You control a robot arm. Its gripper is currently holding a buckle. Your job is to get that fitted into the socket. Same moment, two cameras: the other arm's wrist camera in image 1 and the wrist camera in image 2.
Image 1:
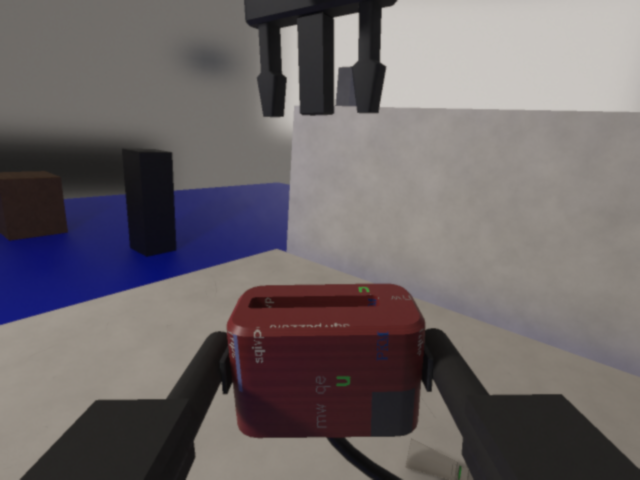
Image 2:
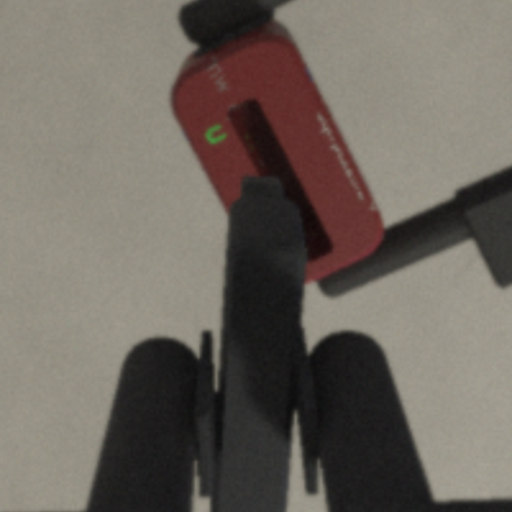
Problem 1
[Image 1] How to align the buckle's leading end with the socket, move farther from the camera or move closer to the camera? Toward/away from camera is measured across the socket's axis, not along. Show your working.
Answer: Image 1: leading end at (317, 115), socket at (314, 301)
Image 2: leading end at (254, 278), socket at (281, 181)
Let g be the gap along the axis, d the offset away from image 1's camera, and s the offset to the right in image 1
s ≈ 2.2 mm
In image 1 it looks 48.8 mm out along the axis: 0.89 g + 0.45 d - 0.01 s = 48.8
In image 2 it looks -6.2 mm across the axis (right is positive): -0.94 d - 0.35 s = -6.2
Solving: g = 51.9 mm, d = 5.8 mm
So: Closer
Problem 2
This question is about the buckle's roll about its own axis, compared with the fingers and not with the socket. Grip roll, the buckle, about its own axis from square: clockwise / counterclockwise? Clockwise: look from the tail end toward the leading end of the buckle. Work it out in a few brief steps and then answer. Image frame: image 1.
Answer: Across its leading end, its midline runs from (268, 117) to (374, 112)
Square in the fingers, that would run from (265, 117) to (377, 113)
So it's rolled about 6° clockwise
So: Clockwise
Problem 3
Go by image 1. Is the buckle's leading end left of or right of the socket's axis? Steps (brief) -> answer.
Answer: Leading end at (317, 115), socket at (314, 301)
Gap along the axis ≈ 51.8 mm
Pushed straight in, it lands at (321, 292)
Its miss has a component of 7.2 px right
Scale that way ≈ 3.32 px/mm
Offset = 7.2 / 3.32 = 2.2 mm
So: Right
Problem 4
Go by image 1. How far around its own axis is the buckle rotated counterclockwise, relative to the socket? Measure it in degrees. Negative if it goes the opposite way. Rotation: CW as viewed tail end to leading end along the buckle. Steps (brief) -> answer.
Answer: Across its leading end, its midline runs from (268, 117) to (374, 112)
Matched to the socket, that would run from (255, 116) to (379, 114)
So it's rolled about 31° clockwise
So: -31
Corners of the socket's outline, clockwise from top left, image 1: (251, 297), (377, 295), (380, 306), (247, 308)
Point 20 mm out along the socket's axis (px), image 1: (312, 236)
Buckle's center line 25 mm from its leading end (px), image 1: (315, 7)
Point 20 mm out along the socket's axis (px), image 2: (285, 210)
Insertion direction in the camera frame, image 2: [0.02, -0.19, 0.98]
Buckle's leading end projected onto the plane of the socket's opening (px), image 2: (252, 185)
